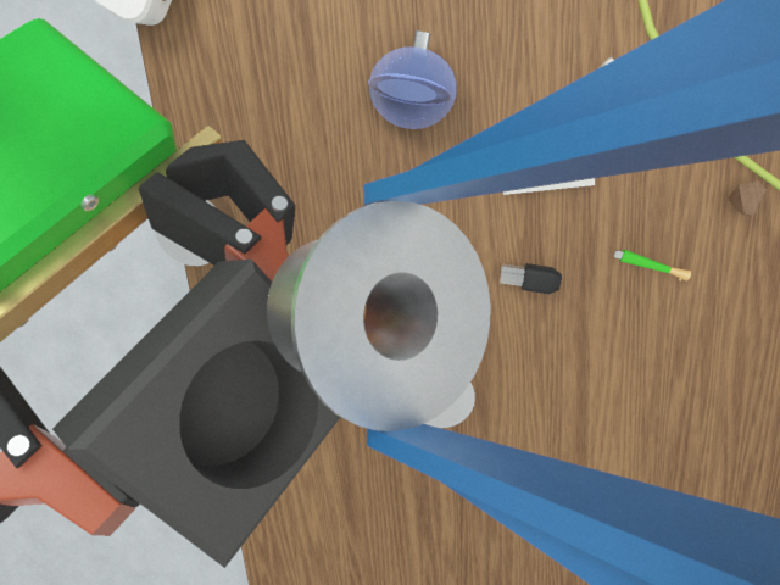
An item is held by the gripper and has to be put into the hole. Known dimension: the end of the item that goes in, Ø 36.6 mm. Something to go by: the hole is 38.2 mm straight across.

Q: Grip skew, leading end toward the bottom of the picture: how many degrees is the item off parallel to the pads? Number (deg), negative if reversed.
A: -1
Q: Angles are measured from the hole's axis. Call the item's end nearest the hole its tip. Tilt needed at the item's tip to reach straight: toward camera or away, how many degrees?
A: Toward, 4°
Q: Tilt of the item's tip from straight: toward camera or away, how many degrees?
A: Away, 4°
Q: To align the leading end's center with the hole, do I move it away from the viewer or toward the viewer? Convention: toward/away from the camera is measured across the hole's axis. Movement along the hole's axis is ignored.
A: toward
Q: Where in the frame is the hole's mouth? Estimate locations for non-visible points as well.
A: (253, 414)
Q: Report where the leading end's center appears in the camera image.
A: (334, 308)
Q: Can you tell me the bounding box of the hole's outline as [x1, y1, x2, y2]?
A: [180, 341, 317, 488]
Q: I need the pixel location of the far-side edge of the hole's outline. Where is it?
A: (315, 424)
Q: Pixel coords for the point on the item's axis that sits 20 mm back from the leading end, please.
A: (372, 313)
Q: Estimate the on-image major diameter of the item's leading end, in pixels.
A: 141 px
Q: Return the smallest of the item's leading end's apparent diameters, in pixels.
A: 126 px
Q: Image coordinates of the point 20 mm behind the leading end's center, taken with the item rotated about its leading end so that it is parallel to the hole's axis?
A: (378, 311)
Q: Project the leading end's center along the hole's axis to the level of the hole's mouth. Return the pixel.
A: (312, 307)
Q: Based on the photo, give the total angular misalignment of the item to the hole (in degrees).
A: 5°
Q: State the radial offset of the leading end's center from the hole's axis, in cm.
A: 3.24 cm
